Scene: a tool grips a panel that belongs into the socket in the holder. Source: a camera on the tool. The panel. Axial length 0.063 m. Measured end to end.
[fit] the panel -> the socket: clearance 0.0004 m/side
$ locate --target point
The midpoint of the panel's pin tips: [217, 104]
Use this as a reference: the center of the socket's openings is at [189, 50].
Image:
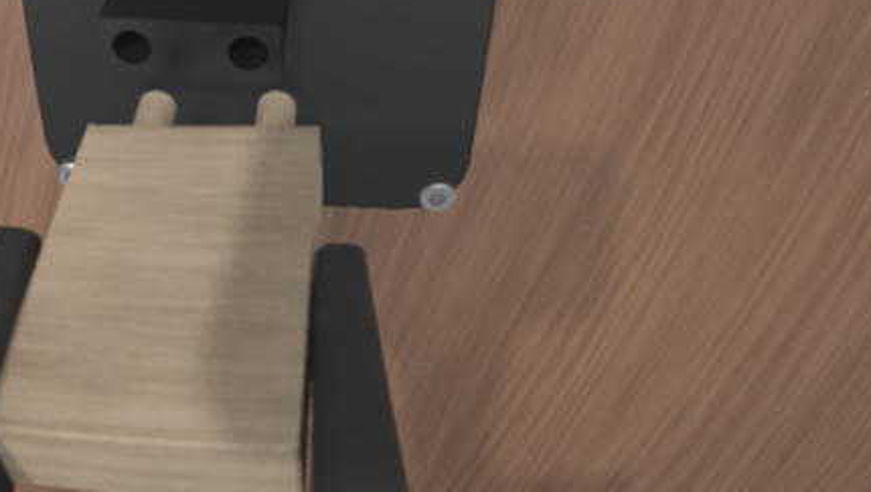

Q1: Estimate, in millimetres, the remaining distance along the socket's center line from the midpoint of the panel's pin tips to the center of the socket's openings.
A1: 6 mm
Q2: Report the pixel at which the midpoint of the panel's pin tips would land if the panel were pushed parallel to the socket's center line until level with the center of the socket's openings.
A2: [222, 79]
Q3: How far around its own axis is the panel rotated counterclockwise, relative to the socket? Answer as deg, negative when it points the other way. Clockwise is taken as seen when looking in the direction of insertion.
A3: 4
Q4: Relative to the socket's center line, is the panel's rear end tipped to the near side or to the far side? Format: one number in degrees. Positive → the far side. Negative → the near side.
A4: 0
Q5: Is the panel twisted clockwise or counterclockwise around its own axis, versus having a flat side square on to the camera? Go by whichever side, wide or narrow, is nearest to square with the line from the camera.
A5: Counterclockwise
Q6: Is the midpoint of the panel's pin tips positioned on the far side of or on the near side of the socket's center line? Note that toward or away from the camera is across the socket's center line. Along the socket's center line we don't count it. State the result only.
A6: Far side
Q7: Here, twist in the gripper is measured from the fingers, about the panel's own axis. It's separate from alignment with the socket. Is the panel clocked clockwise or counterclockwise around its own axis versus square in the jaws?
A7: Counterclockwise
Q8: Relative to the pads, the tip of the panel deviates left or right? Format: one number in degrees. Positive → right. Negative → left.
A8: 2
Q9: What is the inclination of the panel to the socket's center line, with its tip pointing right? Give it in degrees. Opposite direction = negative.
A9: 0
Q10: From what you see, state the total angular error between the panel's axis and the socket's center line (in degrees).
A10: 0°
